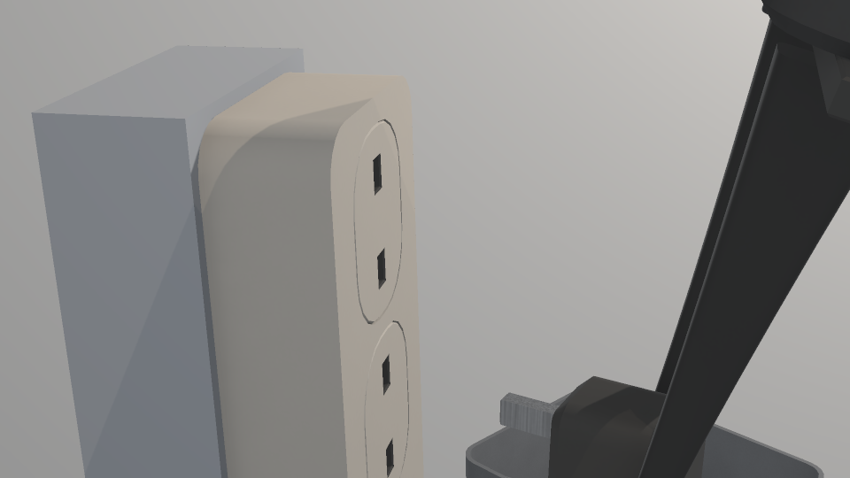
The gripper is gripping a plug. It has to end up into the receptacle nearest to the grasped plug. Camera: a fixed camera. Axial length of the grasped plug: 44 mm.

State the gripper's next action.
Swing the plug's back end 9 deg toward the top of the picture and 12 deg to the far side, pivoting on its tip. Shift the plug 4.8 mm toward the top of the picture and 2.6 mm to the near side. Then push it straight in.
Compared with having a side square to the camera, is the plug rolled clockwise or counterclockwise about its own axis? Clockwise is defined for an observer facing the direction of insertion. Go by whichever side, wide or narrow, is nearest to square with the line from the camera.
counterclockwise
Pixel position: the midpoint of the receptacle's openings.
(388, 416)
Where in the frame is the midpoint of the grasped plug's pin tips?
(501, 450)
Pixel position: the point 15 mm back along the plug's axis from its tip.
(562, 468)
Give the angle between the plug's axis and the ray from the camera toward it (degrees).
69
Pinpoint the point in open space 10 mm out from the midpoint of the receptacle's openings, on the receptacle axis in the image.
(429, 421)
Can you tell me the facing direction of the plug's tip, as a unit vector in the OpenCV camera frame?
[-0.87, -0.19, 0.45]
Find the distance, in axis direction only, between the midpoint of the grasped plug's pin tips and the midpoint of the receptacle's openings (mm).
26.8
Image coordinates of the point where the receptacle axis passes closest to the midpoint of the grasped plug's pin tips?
(501, 428)
